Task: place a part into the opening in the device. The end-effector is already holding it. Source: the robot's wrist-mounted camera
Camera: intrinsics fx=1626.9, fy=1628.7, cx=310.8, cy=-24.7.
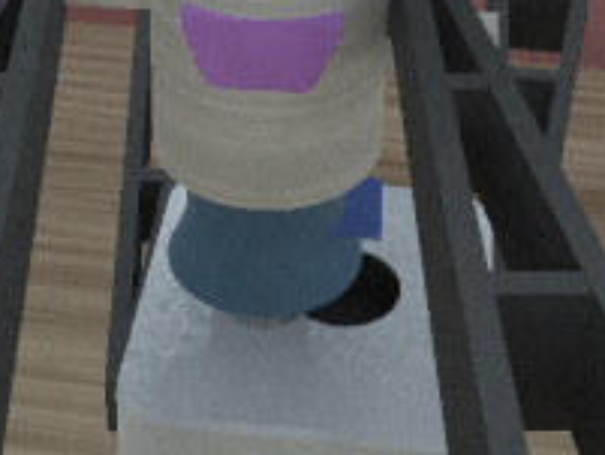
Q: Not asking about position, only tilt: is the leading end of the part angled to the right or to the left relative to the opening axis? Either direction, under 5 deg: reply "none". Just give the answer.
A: none
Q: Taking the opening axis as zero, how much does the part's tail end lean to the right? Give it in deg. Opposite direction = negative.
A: 0
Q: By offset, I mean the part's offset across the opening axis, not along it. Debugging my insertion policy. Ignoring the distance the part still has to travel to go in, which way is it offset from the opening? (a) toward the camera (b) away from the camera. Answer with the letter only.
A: a
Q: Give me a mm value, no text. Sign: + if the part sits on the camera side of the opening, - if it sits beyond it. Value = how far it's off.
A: 2.0
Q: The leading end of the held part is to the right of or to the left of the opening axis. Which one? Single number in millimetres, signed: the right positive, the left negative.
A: -7.5
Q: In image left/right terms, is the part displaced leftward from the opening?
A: Yes
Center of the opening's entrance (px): (343, 286)
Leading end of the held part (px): (264, 295)
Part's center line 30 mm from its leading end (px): (269, 30)
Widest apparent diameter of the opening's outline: 110 px
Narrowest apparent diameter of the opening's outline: 74 px
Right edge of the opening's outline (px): (398, 288)
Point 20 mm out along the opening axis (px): (352, 116)
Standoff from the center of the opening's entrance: 0.1 mm
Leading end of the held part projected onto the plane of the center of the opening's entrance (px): (264, 297)
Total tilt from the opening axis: 0 deg
